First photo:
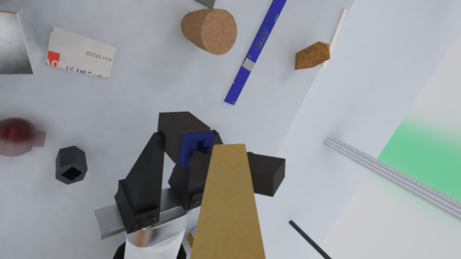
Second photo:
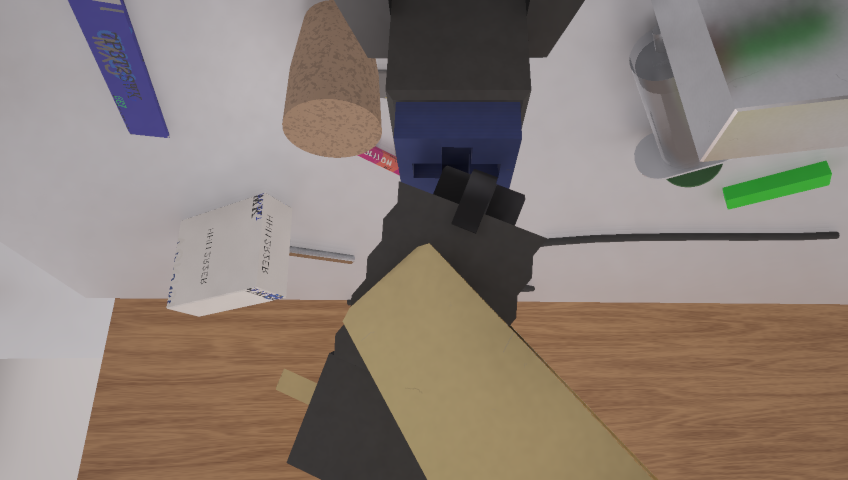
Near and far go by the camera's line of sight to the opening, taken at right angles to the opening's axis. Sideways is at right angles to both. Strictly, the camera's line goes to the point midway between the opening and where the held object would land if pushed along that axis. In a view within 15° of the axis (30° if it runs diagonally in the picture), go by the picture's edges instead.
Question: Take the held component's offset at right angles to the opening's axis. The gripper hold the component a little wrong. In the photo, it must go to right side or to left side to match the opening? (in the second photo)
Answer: Left side

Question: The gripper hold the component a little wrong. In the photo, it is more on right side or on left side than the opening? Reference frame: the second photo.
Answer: Right side

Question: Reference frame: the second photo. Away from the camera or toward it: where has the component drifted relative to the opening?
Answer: Toward it

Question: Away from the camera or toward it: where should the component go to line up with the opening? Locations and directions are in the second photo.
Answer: Away from it

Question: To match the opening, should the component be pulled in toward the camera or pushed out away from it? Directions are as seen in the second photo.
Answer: Pushed out

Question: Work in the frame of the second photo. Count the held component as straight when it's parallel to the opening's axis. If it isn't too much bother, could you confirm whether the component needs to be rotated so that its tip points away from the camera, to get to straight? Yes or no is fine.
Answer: Yes

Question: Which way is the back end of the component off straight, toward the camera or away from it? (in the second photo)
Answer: Away from the camera, by 17°.

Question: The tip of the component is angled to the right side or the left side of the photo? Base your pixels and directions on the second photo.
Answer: It is angled to the right side.
